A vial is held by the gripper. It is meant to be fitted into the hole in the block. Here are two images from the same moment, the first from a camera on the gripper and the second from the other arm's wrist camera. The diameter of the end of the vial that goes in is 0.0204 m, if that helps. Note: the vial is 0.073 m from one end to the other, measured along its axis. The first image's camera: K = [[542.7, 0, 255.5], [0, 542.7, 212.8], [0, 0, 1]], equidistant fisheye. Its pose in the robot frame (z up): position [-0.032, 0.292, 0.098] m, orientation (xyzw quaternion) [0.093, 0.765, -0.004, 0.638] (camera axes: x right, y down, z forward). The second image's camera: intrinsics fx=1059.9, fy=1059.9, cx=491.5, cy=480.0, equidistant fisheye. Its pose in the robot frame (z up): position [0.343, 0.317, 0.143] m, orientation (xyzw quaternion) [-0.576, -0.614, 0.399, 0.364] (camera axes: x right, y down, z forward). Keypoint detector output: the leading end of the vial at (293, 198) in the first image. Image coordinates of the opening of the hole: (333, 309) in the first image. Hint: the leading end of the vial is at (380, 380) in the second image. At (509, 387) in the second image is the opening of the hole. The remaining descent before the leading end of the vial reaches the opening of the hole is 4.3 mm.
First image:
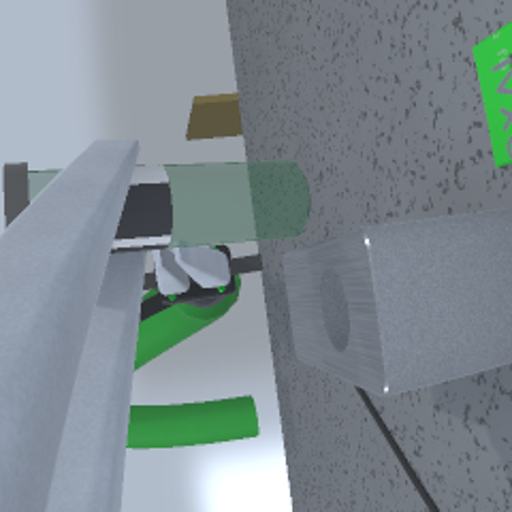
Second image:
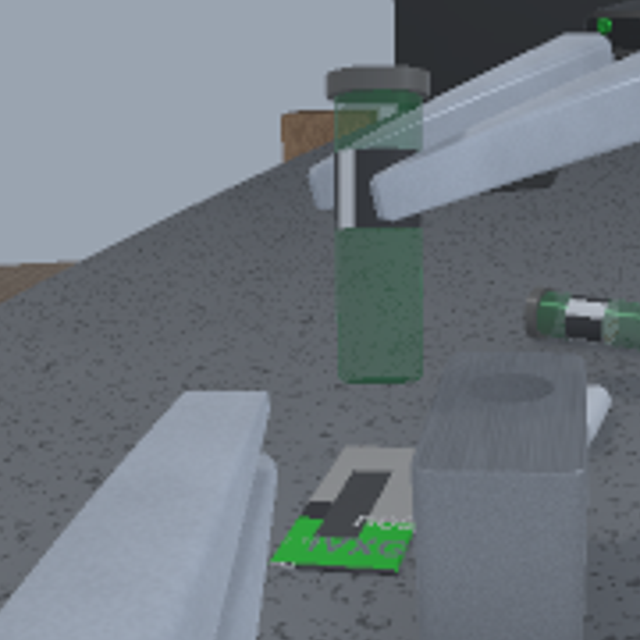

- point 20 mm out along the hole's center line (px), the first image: (256, 321)
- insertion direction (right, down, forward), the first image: [0.98, -0.11, 0.19]
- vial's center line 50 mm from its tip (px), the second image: (378, 171)
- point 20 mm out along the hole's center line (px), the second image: (508, 308)
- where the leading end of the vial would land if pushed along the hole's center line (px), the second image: (381, 397)
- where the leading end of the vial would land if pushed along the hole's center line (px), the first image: (308, 197)
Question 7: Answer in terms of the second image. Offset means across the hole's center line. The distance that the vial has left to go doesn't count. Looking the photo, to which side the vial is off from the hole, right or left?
Left
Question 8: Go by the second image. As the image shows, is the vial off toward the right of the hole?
No
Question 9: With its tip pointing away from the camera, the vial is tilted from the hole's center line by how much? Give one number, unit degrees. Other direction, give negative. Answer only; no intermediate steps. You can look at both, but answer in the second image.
-13
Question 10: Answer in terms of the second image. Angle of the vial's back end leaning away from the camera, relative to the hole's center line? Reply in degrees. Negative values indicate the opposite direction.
+13
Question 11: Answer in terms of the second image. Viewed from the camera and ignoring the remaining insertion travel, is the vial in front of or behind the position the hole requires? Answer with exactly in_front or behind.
in_front
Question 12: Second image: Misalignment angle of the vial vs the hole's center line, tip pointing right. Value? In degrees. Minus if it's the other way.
-1
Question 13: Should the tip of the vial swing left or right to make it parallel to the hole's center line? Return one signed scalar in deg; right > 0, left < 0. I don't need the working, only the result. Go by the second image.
+1
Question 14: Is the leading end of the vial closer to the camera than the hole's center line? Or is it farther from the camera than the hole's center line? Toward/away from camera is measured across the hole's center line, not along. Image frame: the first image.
farther
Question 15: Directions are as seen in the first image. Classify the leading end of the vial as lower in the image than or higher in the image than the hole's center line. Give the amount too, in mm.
higher, 29.9 mm
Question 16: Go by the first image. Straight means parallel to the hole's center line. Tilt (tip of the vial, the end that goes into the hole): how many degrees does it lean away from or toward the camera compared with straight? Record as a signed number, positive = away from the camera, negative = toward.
13°
